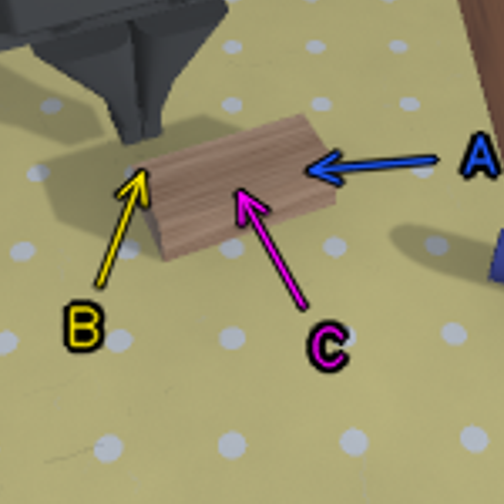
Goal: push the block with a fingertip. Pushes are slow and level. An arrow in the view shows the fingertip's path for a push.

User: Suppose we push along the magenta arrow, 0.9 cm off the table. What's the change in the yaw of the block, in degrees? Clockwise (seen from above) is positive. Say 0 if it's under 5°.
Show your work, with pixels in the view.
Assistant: The push goes from (303, 306) to (240, 193).
In the view, it goes mostly up.
The center of mass is at (236, 185).
The push's line passes through the center of mass.
Pushing up, through the center of mass, slides it with almost no turn.
Answer: 0
